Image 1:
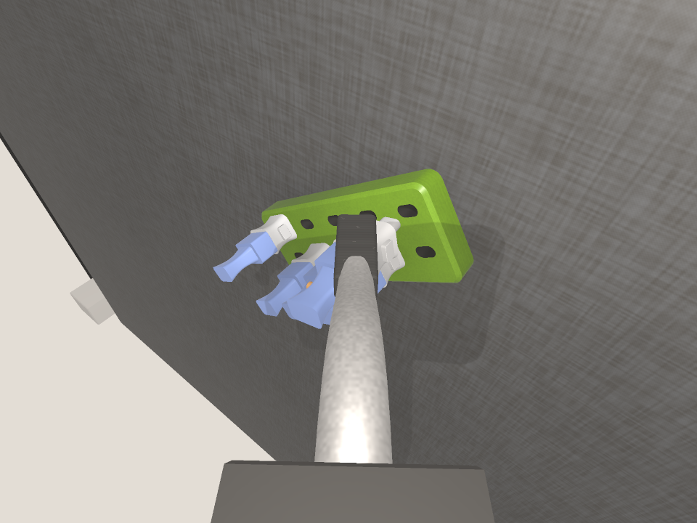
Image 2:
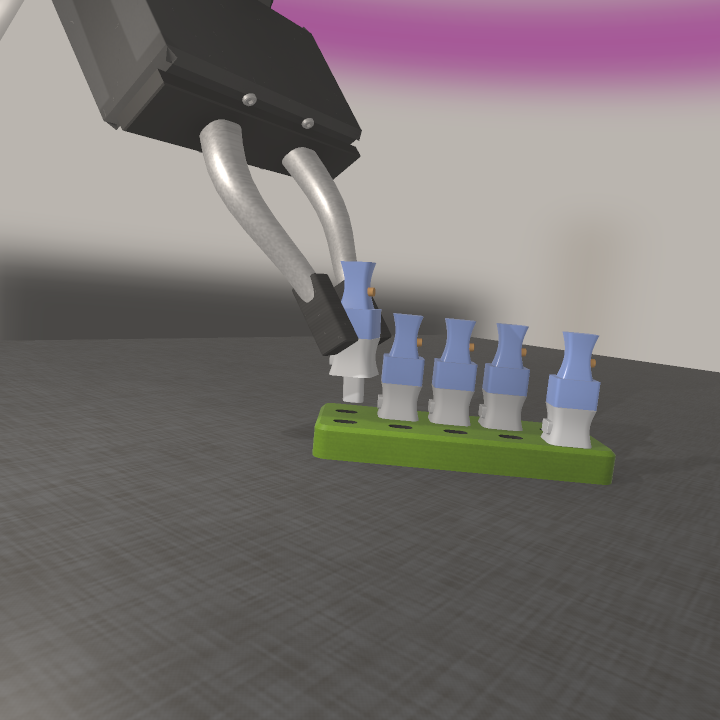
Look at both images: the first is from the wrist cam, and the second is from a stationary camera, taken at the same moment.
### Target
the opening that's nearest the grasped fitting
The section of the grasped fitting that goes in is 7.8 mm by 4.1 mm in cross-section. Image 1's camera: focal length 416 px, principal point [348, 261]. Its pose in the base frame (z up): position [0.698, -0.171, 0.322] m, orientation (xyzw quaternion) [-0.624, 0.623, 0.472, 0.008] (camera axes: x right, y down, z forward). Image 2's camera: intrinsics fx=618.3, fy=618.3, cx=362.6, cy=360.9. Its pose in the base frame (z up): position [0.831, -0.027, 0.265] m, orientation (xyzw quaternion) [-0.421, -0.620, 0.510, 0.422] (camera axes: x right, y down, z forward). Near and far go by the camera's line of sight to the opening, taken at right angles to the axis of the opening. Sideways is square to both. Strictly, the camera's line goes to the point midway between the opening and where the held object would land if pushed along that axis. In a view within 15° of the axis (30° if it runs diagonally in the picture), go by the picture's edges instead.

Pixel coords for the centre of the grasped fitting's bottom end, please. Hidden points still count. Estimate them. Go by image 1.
[391, 222]

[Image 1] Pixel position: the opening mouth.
[407, 211]

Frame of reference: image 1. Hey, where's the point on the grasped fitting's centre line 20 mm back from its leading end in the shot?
[360, 254]

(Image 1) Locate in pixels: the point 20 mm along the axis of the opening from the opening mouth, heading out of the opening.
[376, 241]

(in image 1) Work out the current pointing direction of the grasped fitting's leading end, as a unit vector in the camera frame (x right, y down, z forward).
[0.56, -0.58, 0.59]

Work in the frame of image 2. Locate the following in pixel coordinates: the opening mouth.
[345, 421]

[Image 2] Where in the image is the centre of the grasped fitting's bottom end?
[353, 401]

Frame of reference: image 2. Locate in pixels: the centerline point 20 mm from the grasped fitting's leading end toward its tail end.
[355, 346]

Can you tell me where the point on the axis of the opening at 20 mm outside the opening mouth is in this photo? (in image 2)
[350, 367]

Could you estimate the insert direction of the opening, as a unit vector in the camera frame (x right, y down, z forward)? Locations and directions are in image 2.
[-0.09, 0.99, 0.12]

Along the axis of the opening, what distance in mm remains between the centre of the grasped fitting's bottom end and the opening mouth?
7.7 mm

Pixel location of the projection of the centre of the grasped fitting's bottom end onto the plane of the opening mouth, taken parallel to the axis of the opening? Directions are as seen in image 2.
[351, 422]

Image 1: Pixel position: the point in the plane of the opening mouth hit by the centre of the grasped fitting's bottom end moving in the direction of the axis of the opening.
[402, 211]

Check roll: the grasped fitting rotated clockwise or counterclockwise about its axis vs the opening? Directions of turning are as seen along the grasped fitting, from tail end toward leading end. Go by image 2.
clockwise

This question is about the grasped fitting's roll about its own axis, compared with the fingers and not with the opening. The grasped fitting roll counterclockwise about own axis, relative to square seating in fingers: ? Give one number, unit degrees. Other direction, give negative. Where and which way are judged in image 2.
12

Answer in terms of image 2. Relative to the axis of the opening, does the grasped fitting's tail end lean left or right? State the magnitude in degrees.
3° left

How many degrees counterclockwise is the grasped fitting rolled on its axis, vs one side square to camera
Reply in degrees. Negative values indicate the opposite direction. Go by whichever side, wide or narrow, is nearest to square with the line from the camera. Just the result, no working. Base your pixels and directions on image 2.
-20

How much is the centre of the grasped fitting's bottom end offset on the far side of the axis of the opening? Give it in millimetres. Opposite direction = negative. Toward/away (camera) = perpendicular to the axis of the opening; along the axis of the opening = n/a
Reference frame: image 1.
1.8

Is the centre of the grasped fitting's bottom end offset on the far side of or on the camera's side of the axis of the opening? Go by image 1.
far side
